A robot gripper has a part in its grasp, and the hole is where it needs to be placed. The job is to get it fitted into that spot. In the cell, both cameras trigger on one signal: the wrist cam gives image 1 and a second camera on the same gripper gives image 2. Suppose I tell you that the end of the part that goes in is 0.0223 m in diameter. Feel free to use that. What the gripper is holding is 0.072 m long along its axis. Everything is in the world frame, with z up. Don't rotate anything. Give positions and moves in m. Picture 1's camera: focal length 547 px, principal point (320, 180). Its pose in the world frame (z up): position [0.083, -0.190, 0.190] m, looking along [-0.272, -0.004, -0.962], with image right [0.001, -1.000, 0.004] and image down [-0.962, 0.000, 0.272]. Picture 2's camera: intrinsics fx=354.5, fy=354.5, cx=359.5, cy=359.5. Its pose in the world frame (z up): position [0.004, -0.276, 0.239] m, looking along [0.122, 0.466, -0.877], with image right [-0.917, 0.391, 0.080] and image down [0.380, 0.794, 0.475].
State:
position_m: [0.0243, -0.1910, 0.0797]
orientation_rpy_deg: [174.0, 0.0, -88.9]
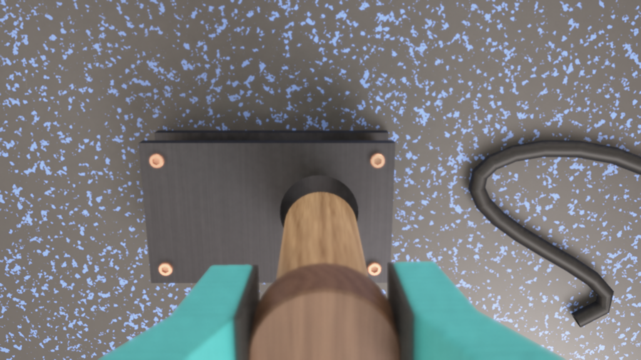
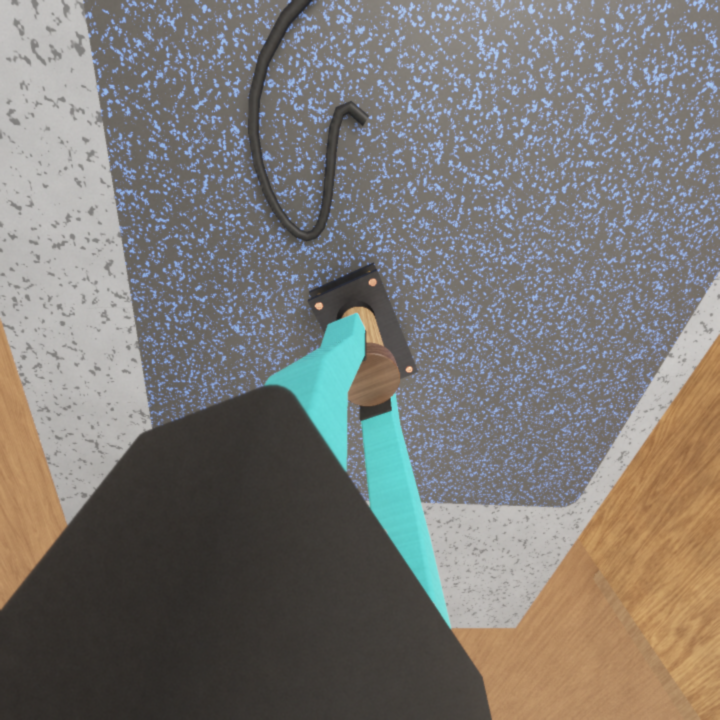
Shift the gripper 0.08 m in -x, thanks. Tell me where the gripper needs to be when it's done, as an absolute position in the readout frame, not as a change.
[-0.0557, -0.1910, 0.0797]
